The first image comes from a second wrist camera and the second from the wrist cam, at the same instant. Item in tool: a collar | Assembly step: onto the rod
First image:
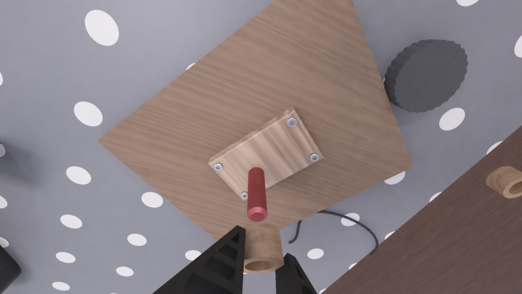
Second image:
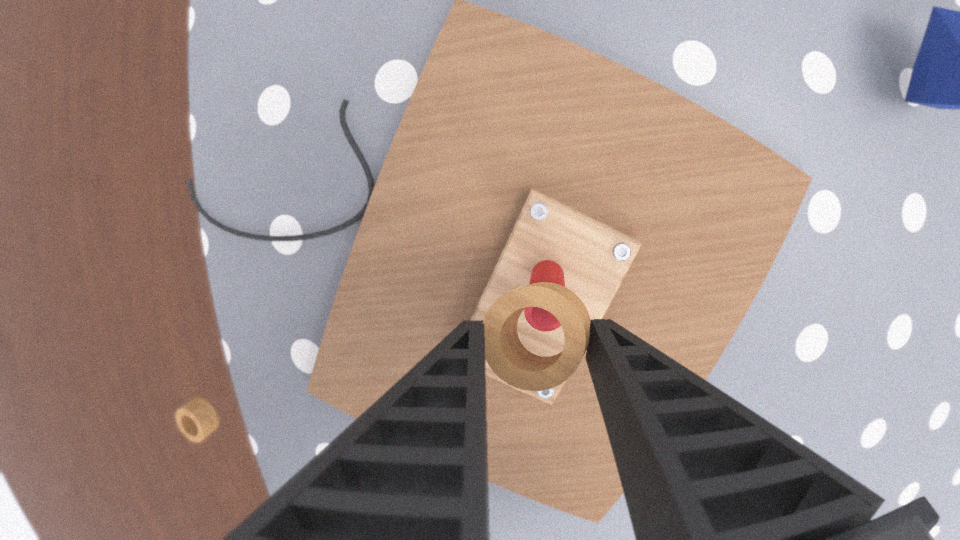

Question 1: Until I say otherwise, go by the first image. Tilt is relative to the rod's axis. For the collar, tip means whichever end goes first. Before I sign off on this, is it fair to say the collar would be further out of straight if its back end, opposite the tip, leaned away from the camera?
Yes

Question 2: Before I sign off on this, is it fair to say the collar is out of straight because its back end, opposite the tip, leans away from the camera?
Yes
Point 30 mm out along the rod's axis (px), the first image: (258, 271)
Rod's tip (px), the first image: (257, 217)
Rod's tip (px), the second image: (545, 313)
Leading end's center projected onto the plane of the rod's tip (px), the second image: (545, 314)
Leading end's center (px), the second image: (544, 328)
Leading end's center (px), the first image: (257, 233)
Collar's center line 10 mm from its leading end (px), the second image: (536, 335)
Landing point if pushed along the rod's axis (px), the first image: (257, 217)
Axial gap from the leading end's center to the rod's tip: 10.8 mm
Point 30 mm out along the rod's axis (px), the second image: (542, 361)
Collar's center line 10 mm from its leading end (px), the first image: (259, 254)
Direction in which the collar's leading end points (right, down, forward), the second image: [0.32, -0.02, 0.95]

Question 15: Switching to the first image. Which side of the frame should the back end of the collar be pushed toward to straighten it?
Left

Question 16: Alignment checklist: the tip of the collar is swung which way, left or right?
left

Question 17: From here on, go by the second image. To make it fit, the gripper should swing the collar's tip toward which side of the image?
Left
